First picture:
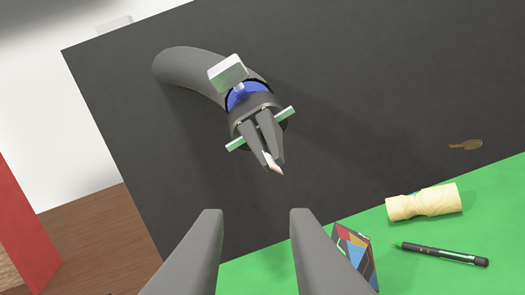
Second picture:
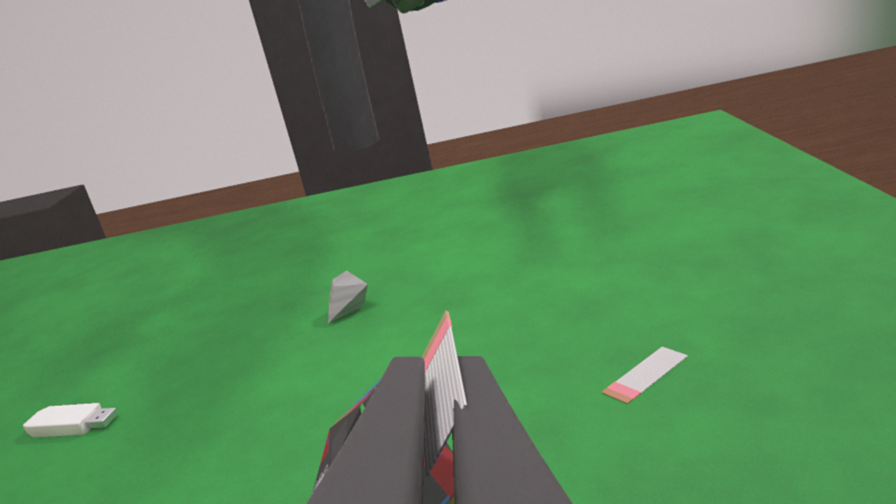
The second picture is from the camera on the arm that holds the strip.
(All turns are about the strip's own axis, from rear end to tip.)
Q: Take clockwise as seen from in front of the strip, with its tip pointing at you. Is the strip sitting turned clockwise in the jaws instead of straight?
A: no
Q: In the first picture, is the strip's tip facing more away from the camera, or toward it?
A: toward
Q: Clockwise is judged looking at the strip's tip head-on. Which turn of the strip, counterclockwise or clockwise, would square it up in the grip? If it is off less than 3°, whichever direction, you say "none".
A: clockwise
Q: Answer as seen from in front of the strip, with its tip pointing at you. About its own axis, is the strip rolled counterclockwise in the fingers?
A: yes
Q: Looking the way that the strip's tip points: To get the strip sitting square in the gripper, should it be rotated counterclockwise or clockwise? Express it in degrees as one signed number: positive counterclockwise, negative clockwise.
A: 26.7
